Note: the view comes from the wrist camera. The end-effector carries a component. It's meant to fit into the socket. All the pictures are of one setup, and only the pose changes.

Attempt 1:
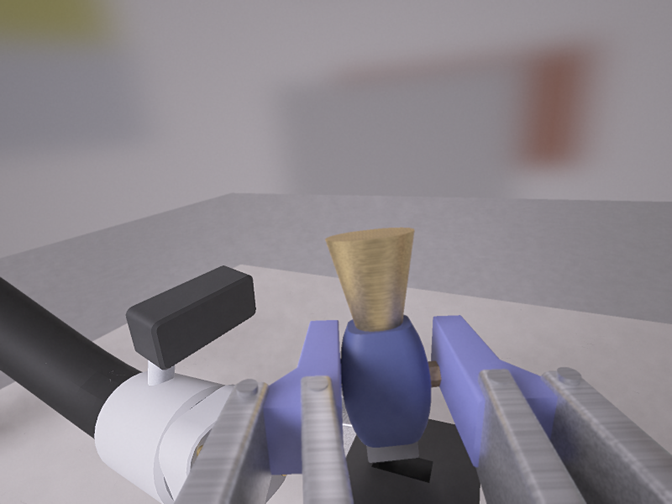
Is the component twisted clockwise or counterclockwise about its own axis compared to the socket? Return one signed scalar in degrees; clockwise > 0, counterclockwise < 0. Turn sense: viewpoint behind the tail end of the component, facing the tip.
-22.3
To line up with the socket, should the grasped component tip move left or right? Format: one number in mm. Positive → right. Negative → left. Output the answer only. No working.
+3
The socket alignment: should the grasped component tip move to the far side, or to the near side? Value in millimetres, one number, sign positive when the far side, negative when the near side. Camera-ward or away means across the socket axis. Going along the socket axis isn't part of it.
-1
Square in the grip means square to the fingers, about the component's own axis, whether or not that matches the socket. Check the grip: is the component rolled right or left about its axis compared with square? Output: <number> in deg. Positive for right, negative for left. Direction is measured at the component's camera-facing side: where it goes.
-0.4
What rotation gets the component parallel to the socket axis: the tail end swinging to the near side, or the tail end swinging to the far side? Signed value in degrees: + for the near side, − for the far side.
+6.3
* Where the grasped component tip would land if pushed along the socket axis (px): (392, 461)
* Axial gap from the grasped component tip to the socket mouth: 3 mm

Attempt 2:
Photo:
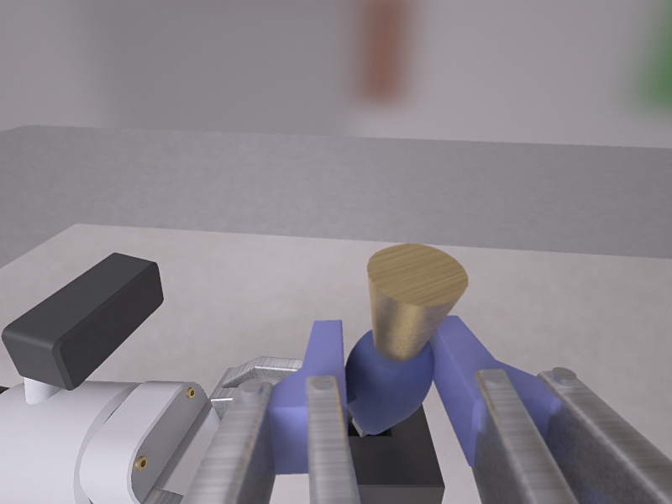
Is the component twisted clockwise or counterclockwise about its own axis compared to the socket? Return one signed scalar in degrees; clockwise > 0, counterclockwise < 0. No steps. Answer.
-29.3
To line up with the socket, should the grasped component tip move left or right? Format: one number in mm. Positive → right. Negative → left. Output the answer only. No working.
-3
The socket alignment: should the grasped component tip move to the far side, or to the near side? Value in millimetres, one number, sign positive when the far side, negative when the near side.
-1
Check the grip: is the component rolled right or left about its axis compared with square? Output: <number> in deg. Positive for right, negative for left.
+28.2
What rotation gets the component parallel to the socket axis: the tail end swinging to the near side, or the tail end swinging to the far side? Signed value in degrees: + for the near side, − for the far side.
-10.3
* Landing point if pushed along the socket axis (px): (374, 426)
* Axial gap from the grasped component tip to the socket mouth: 2 mm

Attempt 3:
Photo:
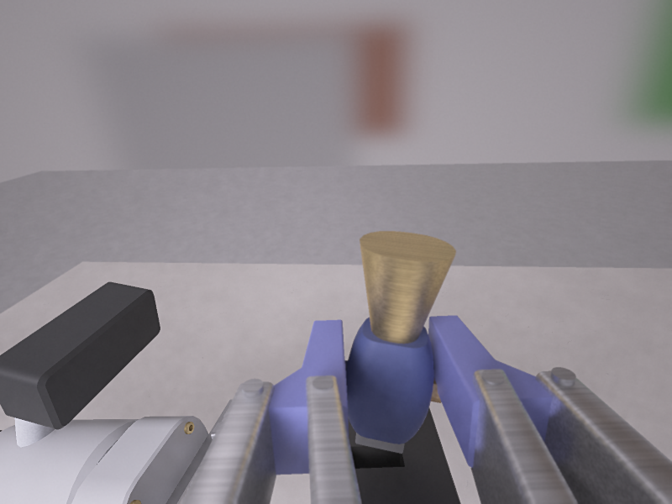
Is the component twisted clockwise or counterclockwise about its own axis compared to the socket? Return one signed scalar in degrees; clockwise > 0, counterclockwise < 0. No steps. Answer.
+12.3
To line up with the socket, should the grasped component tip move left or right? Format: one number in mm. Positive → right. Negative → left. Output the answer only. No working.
-1
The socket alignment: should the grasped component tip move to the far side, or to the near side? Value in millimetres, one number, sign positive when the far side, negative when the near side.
-3
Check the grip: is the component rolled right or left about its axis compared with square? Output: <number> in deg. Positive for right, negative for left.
-12.3
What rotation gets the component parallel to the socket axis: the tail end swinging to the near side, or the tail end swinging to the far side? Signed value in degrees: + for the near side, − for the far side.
+1.1
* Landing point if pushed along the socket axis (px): (379, 448)
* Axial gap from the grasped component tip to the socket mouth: 3 mm

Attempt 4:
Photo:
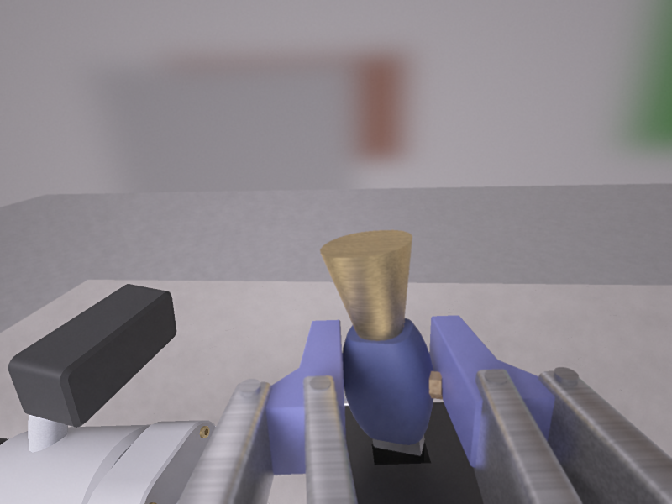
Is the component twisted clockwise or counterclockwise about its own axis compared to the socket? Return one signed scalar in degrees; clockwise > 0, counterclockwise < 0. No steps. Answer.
+23.6
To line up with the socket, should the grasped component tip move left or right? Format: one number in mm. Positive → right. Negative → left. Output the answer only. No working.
0
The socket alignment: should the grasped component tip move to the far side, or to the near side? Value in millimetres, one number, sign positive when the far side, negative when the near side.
-2
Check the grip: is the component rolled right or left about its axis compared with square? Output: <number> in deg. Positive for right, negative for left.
-23.6
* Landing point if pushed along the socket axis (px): (399, 447)
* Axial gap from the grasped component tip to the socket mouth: 1 mm

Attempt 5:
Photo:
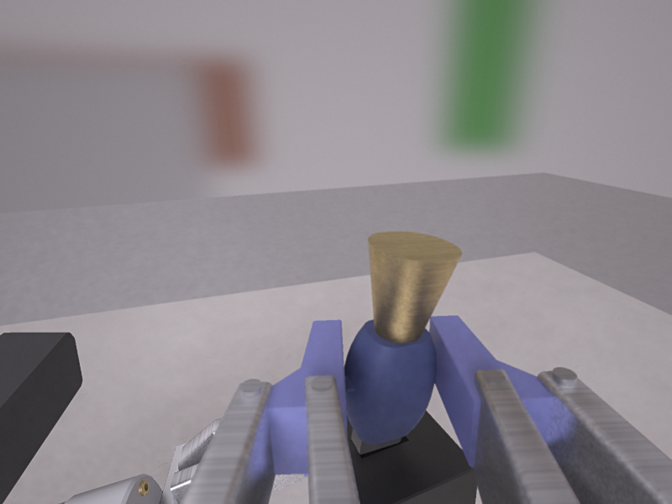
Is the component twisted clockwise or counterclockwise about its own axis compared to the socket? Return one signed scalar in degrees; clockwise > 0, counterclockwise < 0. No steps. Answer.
-1.6
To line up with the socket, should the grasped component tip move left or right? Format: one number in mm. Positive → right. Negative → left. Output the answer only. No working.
+1
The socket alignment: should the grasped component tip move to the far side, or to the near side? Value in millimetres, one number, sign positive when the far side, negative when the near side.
+2
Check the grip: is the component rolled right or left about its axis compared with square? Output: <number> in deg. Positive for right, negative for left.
+23.1
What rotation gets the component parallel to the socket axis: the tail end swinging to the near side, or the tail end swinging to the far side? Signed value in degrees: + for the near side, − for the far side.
-1.9
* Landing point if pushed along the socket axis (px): (375, 444)
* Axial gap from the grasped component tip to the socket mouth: 1 mm

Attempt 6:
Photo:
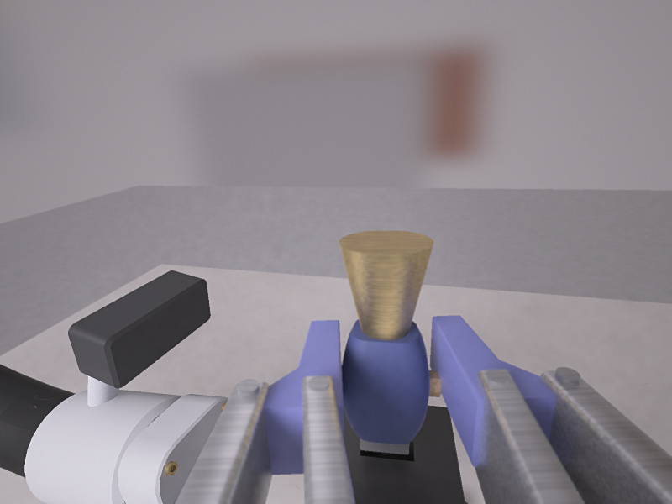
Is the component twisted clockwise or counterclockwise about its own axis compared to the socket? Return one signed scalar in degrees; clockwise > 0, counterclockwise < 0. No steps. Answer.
-0.5
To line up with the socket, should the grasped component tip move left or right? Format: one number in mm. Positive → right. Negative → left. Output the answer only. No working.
+1
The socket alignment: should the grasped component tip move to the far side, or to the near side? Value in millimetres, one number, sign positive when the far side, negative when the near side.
+2
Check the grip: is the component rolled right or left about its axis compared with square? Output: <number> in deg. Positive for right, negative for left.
-9.6
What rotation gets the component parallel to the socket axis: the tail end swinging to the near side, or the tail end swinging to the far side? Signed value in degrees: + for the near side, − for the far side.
0.0
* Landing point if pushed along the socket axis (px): (384, 454)
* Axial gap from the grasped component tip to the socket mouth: 4 mm

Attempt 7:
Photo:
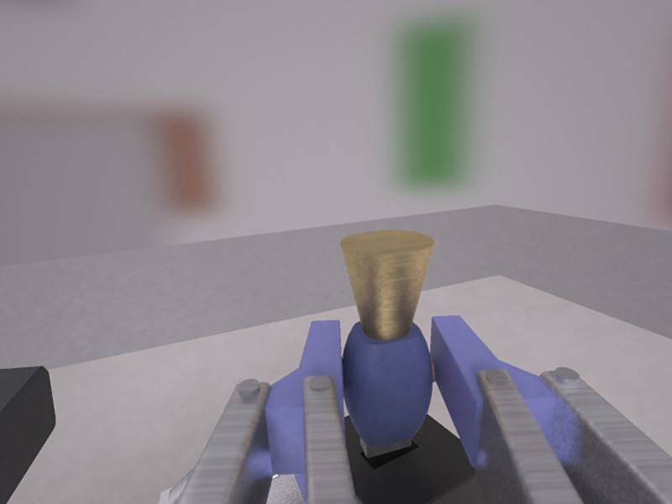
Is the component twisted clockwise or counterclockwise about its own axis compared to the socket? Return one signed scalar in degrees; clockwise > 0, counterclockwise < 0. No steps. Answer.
+12.2
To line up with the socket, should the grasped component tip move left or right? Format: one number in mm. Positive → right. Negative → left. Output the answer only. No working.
+1
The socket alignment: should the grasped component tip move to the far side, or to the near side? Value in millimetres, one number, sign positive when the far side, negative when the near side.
-1
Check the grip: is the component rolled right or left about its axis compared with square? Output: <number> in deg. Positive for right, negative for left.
+15.8
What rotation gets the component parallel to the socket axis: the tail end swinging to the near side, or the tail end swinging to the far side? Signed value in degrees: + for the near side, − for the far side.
-5.7
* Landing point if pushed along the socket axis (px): (385, 446)
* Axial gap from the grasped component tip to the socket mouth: 0 mm

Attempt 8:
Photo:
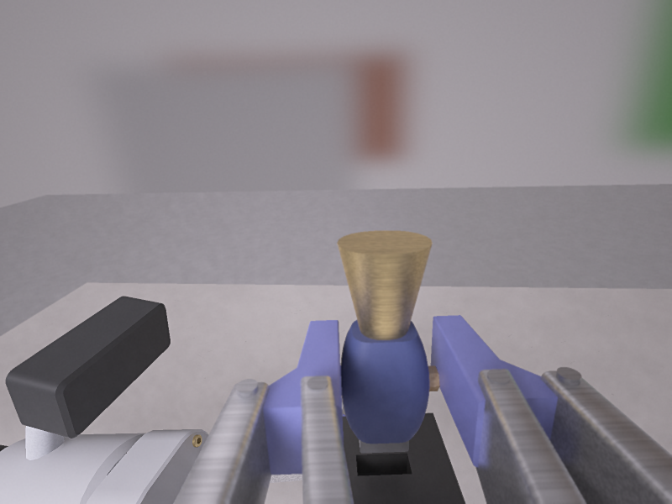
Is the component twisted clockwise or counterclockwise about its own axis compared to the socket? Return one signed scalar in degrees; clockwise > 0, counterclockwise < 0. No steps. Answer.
0.0
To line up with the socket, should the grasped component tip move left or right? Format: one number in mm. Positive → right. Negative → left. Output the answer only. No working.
0
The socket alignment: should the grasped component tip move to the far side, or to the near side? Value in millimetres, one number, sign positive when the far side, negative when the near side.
0
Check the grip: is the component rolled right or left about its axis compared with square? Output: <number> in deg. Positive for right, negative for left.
0.0
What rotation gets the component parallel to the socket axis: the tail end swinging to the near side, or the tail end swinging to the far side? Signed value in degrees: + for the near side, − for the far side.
0.0
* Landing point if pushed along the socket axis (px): (383, 464)
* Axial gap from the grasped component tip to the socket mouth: 8 mm
